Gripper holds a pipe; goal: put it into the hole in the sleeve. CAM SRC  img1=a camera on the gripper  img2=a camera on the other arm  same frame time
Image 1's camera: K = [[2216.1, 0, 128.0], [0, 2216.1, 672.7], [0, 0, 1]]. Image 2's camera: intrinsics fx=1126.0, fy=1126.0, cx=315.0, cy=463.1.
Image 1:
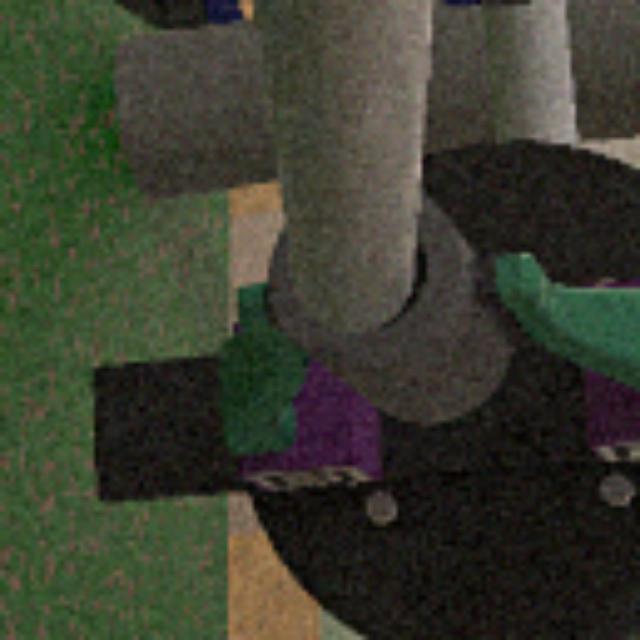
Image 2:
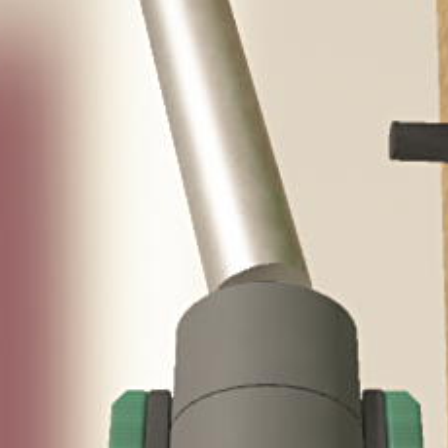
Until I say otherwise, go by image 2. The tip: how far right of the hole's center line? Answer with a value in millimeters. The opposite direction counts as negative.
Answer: -0.6

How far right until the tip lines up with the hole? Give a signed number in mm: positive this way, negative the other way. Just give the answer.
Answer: 0.6

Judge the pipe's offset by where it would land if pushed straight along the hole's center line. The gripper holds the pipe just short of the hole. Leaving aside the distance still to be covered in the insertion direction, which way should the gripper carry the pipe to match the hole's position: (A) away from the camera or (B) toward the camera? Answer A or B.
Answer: B

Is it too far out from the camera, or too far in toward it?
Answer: Too far out from the camera, 1.9 mm.
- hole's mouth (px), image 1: (363, 272)
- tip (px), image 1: (353, 274)
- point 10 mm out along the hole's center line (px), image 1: (342, 251)
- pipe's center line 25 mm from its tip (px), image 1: (351, 210)
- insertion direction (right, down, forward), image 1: [0.31, 0.04, 0.95]
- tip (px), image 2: (262, 297)
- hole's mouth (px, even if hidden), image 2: (266, 338)
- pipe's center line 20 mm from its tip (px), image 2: (229, 174)
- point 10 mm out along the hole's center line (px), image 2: (266, 270)
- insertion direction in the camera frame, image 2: [0.02, 0.87, -0.48]
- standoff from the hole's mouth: 7.5 mm
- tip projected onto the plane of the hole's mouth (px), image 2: (262, 348)
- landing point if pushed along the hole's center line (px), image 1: (368, 289)
